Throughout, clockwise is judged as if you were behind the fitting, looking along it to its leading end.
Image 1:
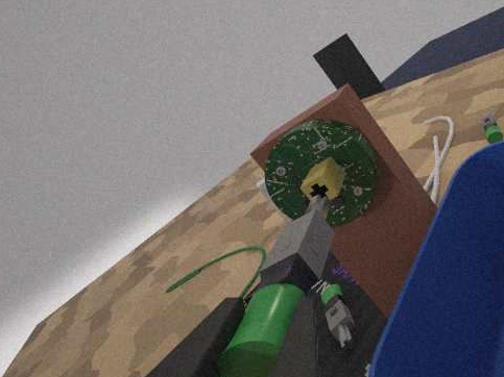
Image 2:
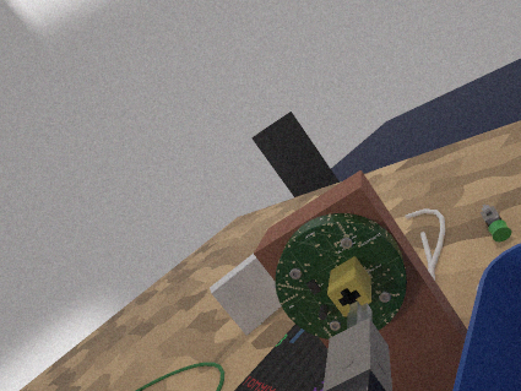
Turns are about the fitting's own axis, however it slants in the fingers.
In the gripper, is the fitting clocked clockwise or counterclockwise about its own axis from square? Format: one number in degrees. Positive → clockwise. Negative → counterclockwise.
-31
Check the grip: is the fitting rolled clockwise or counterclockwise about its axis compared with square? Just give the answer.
counterclockwise
